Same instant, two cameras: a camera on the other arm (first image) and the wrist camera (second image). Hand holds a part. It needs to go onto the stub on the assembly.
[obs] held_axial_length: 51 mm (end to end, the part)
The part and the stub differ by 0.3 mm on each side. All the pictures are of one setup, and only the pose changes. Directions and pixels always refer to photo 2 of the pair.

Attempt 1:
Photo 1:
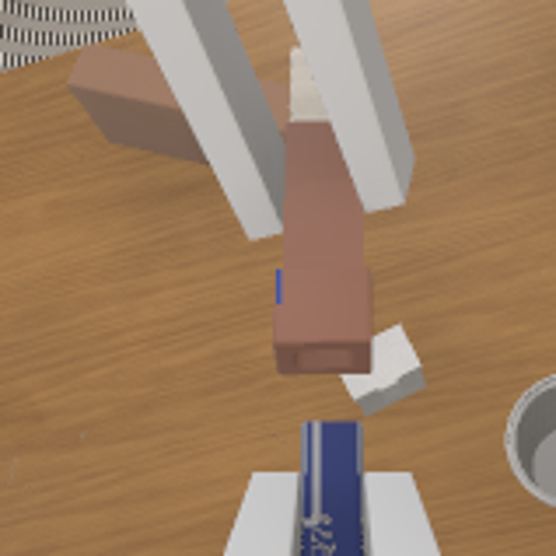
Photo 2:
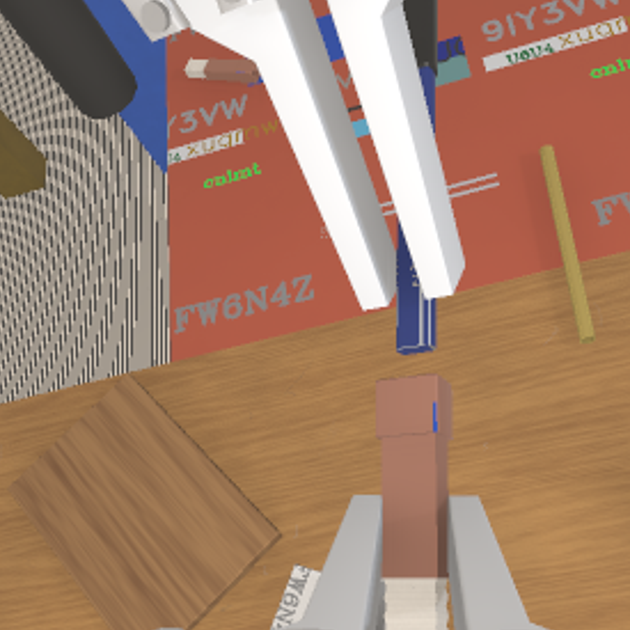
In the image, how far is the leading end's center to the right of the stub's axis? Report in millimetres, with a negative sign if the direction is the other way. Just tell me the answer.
0

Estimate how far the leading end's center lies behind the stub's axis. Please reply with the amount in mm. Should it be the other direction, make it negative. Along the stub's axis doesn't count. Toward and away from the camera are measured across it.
-4

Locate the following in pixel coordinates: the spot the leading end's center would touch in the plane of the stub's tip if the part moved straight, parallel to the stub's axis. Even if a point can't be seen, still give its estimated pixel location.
(413,342)

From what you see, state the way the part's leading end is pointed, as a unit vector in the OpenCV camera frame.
[-0.01, -0.98, 0.22]

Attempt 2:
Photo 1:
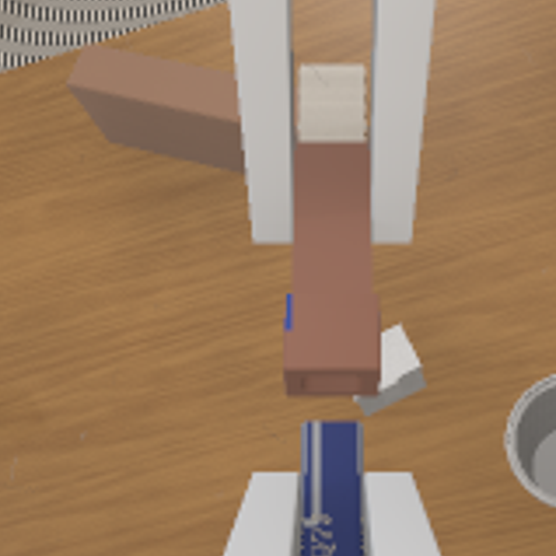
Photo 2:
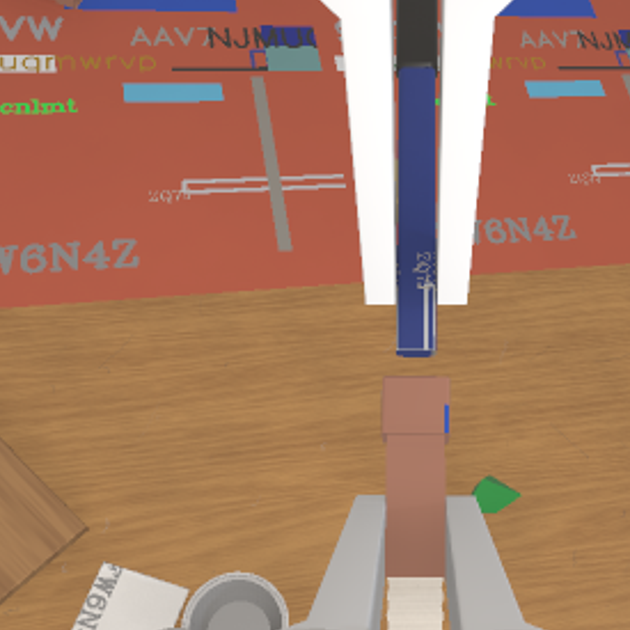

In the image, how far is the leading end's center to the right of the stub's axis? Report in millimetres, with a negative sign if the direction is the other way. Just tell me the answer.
0

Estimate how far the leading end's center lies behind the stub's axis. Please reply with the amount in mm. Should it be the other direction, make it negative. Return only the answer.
0

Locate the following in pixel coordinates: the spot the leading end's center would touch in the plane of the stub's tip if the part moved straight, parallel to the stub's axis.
(416,353)

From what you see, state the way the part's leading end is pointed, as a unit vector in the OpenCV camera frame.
[0.01, -0.97, 0.25]
